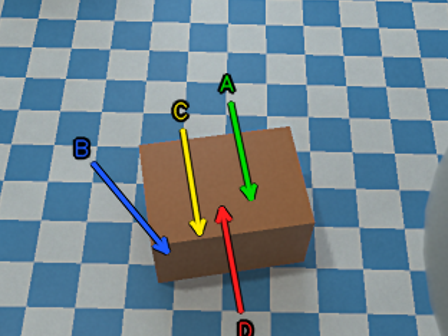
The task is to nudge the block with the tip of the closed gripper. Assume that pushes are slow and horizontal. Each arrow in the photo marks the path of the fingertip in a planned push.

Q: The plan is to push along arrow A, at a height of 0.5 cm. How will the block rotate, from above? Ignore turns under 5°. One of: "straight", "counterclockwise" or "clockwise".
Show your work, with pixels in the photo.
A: The push goes from (231, 103) to (251, 198).
In the photo, it goes mostly down.
The center of mass is at (223, 205). Projected to the push's height, it's at (223, 220).
The push's line passes right of the center of mass.
Pushing down, right of the center of mass, turns it clockwise.
Answer: clockwise
